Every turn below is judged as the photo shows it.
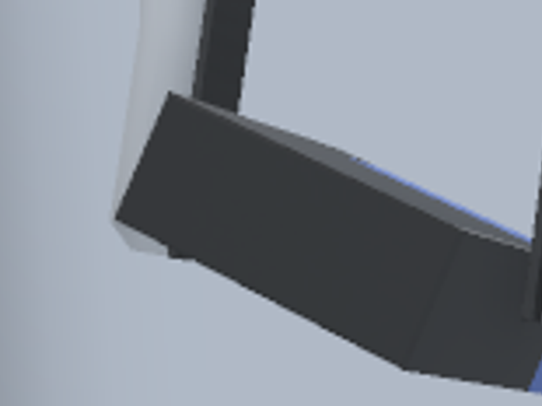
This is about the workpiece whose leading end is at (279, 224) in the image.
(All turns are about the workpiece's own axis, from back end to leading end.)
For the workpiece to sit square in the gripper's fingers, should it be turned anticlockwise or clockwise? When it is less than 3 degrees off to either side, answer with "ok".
anticlockwise
